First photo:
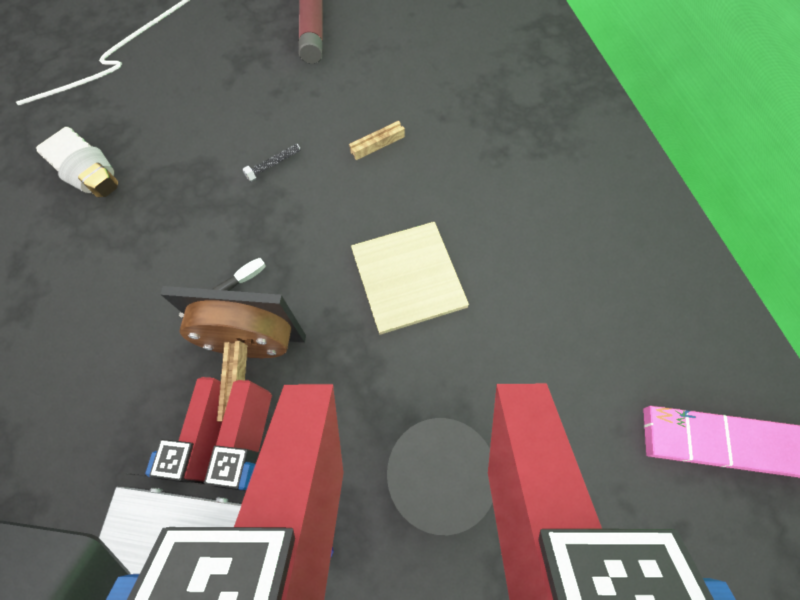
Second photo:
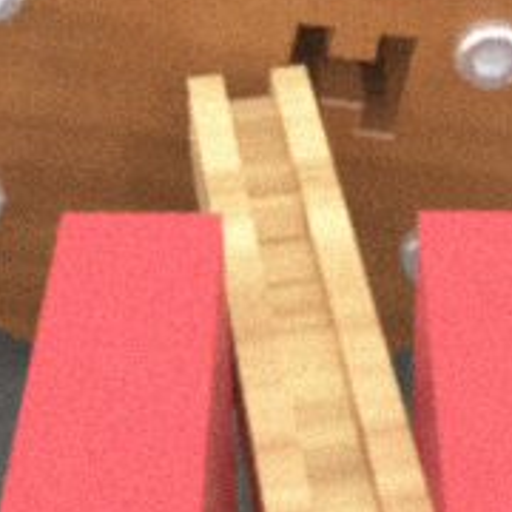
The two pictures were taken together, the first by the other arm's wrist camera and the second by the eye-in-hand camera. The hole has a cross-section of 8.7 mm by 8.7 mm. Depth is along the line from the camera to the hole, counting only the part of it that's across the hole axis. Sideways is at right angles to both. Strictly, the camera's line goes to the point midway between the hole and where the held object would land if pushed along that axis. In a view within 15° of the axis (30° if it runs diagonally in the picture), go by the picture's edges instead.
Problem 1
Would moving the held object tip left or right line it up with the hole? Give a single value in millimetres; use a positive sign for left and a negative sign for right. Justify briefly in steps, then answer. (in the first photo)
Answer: Tip at (236, 344), hole at (246, 341)
Gap along the axis ≈ 0.8 mm
Pushed straight in, it lands at (236, 342)
Its miss has a component of 9.4 px left
Scale that way ≈ 1.97 px/mm
Offset = 9.4 / 1.97 = 4.8 mm
Final answer: -4.8
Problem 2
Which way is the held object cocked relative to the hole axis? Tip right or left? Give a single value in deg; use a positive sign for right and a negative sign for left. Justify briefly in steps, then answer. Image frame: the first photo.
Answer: Tip at (236, 344)
20 mm back along its center line: (233, 381)
If it were straight, that would be at (227, 380)
The difference has a component of 5.6 px right
At about 2.03 px/mm, that's 5.6 / 2.03 = 2.8 mm
Its tail end leans asin(2.8 / 20) = 8° that way, so its tip points left
Final answer: -8
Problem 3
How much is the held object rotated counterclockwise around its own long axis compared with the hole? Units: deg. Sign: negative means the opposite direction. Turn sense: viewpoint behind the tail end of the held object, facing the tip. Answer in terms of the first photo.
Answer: 11
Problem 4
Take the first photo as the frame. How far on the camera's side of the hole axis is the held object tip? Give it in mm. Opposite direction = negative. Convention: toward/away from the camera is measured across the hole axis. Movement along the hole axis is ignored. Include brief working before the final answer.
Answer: The first photo: tip at (236, 344), hole at (246, 341)
The second photo: tip at (247, 118), hole at (346, 82)
Let g be the gap along the axis, d the offset away from the first photo's camera, and s the offset to the right in the first photo
s ≈ -4.8 mm
In the first photo it looks 2.4 mm out along the axis: 0.96 g + 0.27 d = 2.4
In the second photo it looks -7.4 mm across the axis (right is positive): -0.61 d + 0.8 s = -7.4
Solving: g = 0.9 mm, d = 5.8 mm
Final answer: -5.8
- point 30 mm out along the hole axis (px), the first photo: (233, 398)
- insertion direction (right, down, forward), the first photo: [0.09, -0.91, 0.40]
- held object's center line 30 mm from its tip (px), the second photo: (322, 448)
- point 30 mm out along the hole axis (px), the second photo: (376, 396)
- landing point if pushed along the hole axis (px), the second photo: (247, 111)
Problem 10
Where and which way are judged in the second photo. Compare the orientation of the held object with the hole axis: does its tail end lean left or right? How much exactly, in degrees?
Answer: right, 8°
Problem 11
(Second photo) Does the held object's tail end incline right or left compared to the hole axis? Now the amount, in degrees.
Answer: right, 8°
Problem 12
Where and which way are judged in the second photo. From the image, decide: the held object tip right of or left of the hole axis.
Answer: left
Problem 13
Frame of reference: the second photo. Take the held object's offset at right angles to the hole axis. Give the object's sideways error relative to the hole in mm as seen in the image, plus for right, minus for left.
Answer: -7.3 mm
